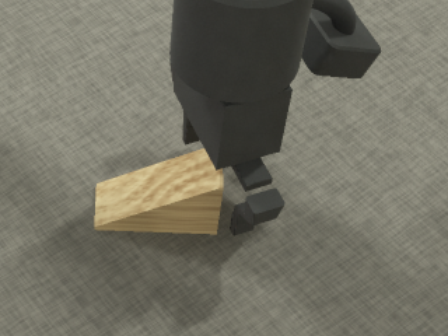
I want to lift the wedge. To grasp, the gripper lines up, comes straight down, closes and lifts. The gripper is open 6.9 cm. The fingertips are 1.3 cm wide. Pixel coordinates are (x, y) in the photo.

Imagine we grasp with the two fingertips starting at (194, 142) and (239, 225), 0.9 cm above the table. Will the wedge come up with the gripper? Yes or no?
No
